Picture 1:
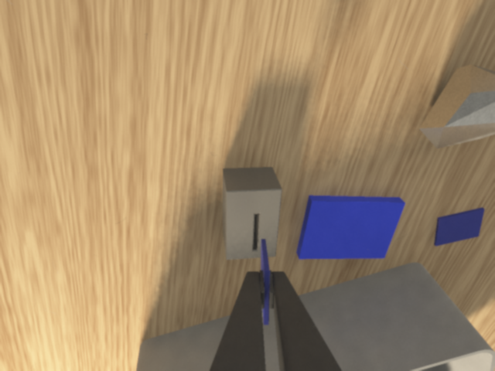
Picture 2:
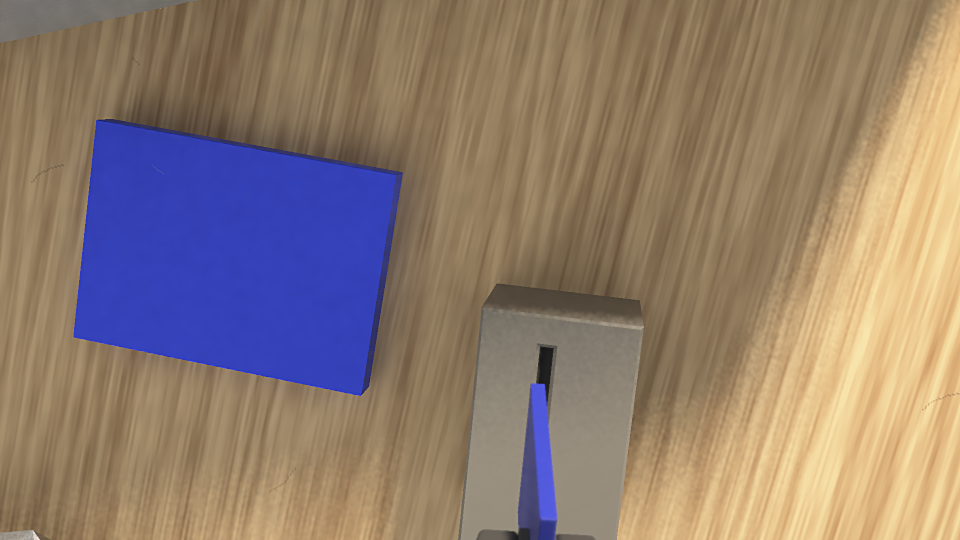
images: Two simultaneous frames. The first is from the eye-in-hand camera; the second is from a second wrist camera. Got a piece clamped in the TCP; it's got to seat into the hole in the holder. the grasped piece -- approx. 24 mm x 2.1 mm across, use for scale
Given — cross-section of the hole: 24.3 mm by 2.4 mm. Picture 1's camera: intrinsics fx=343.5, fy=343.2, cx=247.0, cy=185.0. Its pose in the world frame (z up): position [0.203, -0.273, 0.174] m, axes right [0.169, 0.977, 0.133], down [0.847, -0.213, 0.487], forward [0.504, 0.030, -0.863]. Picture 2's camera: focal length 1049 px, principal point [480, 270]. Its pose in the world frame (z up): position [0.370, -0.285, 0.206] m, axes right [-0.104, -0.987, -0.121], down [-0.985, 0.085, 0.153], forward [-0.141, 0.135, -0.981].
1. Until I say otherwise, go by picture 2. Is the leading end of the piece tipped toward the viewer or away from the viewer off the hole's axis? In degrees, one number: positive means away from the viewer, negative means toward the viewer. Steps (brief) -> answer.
Leading end at [530, 449]
20 mm back along its center line: [536, 533]
If it were straight, that would be at [519, 496]
The difference has a component of 34.5 px away from the viewer
At about 6.88 px/mm, that's 34.5 / 6.88 = 5.0 mm
Its rear end leans asin(5.0 / 20) = 14° that way, so its leading end points toward the viewer
Final answer: -14
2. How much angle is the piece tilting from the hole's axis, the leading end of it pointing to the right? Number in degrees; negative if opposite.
-9
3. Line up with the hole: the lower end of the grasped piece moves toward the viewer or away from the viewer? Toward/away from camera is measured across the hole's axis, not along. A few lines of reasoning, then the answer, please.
Picture 2: leading end at [530, 449], hole at [539, 415]
Picture 1: leading end at [263, 261], hole at [256, 233]
Let g be the gap along the axis, d the offset away from picture 2's camera, and s the offset to the right in picture 2
s ≈ -0.1 mm
In picture 2 it looks 5.4 mm out along the axis: 0.29 g + 0.96 d = 5.4
In picture 1 it looks 14.3 mm out along the axis: 0.62 g - 0.74 d - 0.27 s = 14.3
Solving: g = 21.9 mm, d = -1.0 mm
Final answer: Away
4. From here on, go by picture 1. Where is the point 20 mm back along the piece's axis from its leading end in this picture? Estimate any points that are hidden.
[265, 283]
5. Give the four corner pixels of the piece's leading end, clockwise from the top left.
[261, 238], [265, 238], [264, 284], [260, 284]
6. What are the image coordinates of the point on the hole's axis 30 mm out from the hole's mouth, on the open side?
[266, 272]
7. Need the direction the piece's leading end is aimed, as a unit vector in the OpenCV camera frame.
[0.00, -0.24, 0.97]
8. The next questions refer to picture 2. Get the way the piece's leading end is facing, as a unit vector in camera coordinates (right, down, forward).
[0.01, -0.42, 0.91]
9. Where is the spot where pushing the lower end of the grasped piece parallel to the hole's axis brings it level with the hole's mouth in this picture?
[539, 409]
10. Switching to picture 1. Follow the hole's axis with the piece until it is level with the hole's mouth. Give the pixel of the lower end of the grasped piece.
[256, 234]
